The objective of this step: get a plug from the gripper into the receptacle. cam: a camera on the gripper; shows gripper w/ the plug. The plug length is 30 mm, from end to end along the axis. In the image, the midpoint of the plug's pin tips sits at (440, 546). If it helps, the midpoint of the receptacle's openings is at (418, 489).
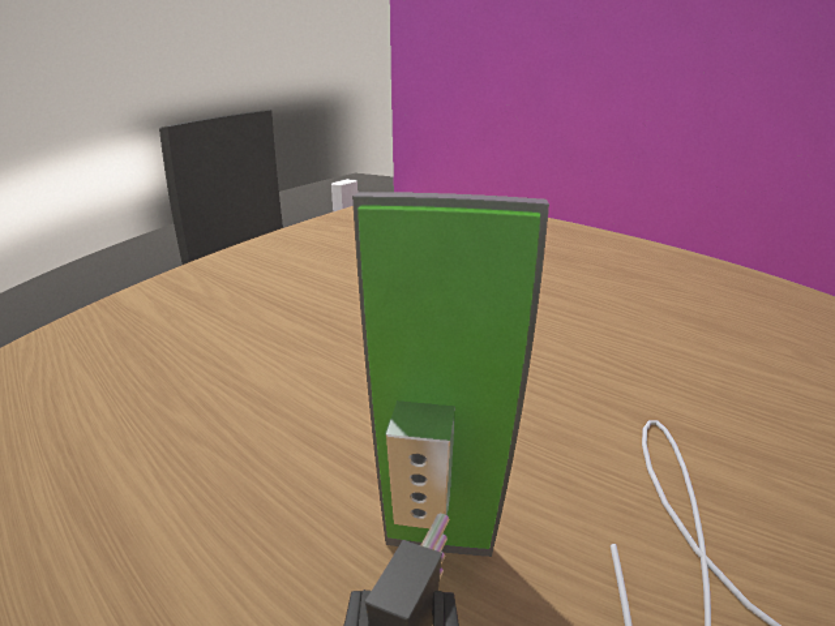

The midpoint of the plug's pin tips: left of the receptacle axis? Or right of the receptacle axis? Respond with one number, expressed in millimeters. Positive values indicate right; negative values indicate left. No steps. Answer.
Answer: 9
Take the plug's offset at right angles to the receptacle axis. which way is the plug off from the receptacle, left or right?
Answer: right
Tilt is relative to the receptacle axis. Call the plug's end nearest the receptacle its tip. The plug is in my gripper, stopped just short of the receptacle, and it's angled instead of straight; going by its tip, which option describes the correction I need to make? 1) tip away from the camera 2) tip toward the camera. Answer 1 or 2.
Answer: 2
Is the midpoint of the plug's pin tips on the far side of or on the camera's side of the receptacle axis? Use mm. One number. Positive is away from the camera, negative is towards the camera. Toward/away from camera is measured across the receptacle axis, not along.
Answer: 4
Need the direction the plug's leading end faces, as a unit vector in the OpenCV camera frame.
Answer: [0.40, -0.36, 0.84]
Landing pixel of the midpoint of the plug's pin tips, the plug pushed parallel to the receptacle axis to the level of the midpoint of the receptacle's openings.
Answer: (447, 502)
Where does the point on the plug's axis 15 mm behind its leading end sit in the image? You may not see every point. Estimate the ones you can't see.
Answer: (417, 590)
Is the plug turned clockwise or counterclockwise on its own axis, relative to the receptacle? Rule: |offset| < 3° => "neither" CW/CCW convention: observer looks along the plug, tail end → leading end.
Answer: neither
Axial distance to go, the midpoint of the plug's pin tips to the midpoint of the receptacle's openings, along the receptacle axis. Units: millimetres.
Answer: 15 mm
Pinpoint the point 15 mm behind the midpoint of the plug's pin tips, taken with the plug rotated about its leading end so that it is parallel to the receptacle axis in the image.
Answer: (432, 596)
